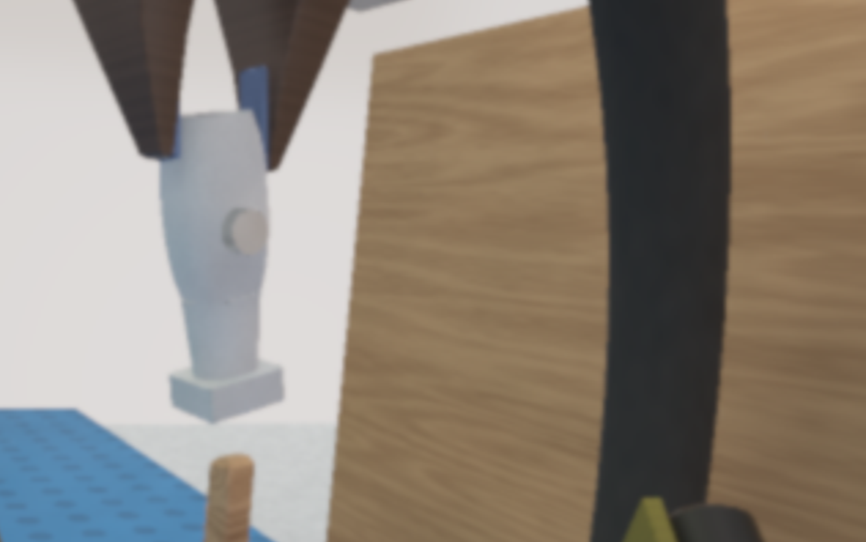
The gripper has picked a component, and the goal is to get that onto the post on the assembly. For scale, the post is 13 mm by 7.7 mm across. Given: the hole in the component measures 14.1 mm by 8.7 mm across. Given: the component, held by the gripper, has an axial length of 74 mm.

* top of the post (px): (233, 455)
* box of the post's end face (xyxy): [217, 452, 248, 459]
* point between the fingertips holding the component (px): (212, 166)
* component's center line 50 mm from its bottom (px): (215, 213)
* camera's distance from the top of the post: 26.7 cm
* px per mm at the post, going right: 3.8
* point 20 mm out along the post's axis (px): (239, 381)
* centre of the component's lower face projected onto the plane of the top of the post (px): (224, 455)
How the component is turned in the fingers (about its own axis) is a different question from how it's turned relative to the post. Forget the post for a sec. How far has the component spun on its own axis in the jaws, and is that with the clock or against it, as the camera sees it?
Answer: 5 degrees with the clock
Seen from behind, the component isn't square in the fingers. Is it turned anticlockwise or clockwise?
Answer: clockwise
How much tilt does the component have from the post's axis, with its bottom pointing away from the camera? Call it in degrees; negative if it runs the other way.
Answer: 11
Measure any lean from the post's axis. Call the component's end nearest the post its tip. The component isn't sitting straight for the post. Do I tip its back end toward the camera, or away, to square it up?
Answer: Away
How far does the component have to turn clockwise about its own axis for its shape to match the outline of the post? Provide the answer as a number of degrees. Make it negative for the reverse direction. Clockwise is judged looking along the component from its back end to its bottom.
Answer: -18
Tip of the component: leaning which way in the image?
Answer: Right
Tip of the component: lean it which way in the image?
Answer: Left
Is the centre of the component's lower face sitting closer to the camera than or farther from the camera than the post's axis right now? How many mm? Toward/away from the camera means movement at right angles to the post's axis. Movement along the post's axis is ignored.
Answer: Can't tell exactly from this view: somewhere between 10.0 mm closer and 4.0 mm farther. A closer look or another angle would help.
